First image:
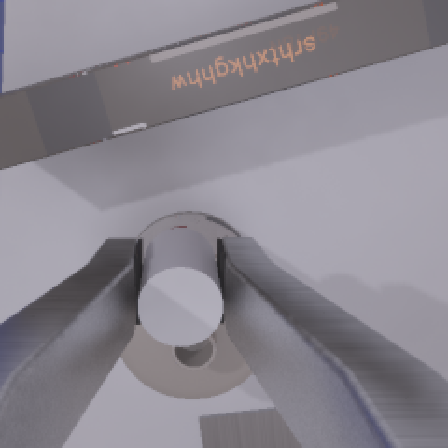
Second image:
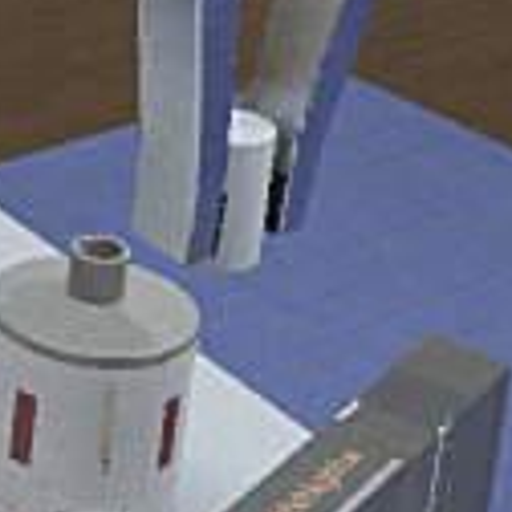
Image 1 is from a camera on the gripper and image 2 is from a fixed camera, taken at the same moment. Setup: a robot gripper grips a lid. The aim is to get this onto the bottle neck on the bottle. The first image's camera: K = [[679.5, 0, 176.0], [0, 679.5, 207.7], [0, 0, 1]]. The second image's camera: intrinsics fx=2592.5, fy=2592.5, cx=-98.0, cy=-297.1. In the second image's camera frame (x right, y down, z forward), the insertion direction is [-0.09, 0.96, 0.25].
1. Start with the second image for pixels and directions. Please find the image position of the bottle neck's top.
[100, 248]

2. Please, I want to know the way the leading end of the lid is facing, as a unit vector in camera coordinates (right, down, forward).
[-0.09, 0.96, 0.25]

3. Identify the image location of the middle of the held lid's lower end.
[216, 252]

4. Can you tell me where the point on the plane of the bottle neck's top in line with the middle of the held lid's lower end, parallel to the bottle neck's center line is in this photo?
[209, 301]

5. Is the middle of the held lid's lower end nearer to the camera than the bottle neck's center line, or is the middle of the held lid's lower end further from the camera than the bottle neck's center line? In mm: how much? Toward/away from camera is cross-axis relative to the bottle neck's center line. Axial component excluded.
Nearer, 18.4 mm

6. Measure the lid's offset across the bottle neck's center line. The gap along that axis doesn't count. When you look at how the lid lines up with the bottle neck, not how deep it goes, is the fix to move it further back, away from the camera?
Yes

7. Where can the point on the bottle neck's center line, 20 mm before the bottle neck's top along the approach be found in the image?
[109, 170]

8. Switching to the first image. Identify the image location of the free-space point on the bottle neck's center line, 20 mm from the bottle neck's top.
[195, 383]

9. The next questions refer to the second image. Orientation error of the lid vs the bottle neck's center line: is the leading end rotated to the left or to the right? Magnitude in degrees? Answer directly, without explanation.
0°

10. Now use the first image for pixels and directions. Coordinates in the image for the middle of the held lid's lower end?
[179, 261]

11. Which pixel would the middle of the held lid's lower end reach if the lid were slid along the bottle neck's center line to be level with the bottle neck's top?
[179, 247]

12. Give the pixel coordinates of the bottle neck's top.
[193, 349]

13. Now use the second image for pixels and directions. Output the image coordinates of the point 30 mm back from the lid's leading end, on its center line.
[232, 131]

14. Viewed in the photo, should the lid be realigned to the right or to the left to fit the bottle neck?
Left

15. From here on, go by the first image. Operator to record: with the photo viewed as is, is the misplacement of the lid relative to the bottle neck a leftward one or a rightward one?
Leftward

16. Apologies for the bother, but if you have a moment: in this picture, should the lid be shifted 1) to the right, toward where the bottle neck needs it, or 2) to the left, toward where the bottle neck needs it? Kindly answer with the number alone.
1
